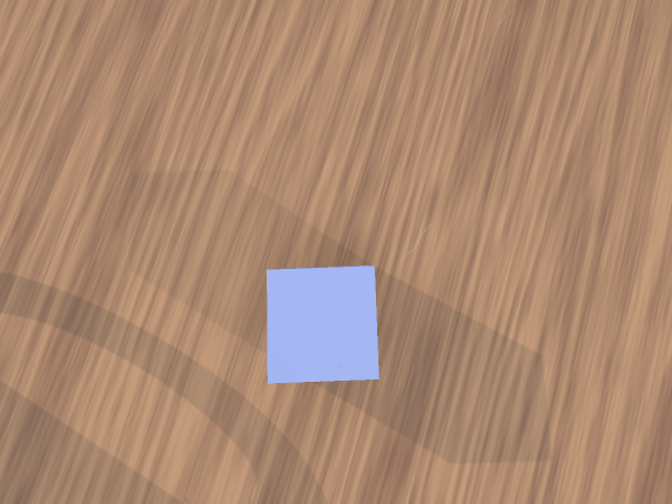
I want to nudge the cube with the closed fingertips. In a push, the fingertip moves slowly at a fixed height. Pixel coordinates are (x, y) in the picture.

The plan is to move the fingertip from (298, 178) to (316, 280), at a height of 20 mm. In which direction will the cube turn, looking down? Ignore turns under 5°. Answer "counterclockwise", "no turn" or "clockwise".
no turn
